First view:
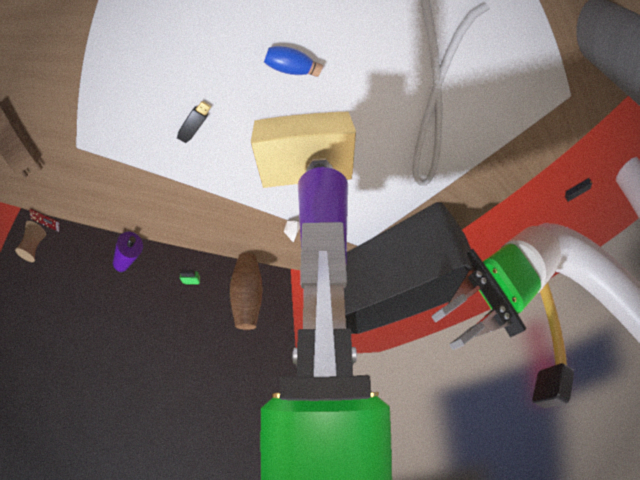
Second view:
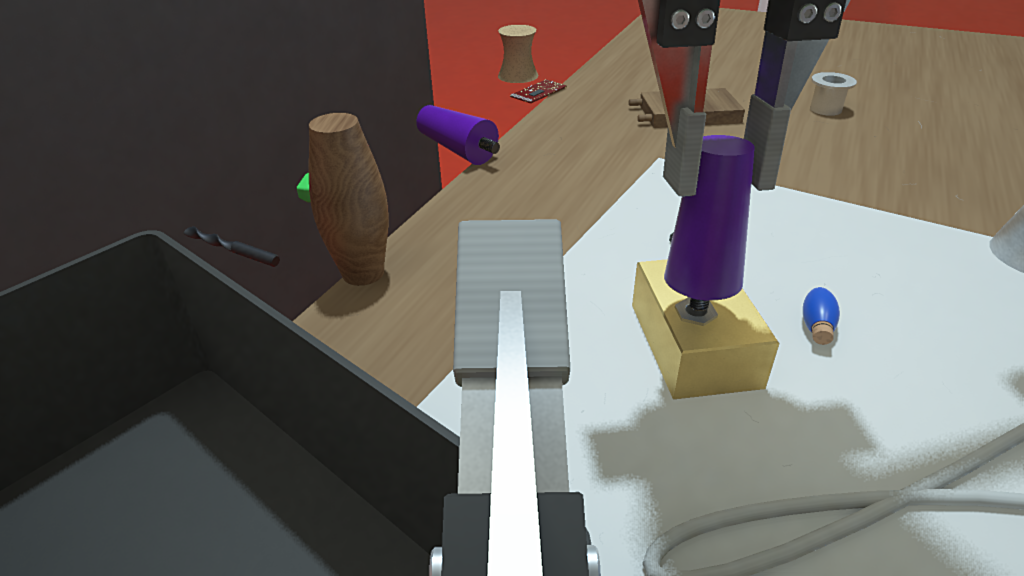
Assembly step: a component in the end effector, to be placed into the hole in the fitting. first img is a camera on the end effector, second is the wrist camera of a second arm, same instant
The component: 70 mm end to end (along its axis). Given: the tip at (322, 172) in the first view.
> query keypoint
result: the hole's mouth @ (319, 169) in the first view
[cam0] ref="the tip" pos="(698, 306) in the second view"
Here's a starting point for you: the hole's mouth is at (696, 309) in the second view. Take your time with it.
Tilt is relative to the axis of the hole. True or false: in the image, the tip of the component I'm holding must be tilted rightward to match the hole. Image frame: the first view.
False

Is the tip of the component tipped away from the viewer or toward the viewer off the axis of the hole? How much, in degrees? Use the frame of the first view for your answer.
1 degree away

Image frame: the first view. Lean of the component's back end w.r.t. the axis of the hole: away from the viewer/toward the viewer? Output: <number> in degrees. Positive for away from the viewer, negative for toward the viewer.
-1
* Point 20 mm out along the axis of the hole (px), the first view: (322, 191)
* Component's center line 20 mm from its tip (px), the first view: (323, 194)
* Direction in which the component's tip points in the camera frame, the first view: [-0.01, -0.85, 0.52]
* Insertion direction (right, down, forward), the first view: [-0.10, -0.85, 0.52]
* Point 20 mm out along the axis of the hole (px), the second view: (703, 271)
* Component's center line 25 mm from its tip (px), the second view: (706, 253)
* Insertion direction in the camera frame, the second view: [0.02, 0.79, 0.61]
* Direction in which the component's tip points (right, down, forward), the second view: [0.03, 0.84, 0.54]
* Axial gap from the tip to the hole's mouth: 3 mm
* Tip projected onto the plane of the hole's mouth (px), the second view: (697, 312)
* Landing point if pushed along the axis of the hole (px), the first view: (322, 169)

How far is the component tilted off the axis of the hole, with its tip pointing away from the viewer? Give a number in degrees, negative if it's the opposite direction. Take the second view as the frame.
-5

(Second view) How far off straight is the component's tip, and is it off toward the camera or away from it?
5°, toward the camera
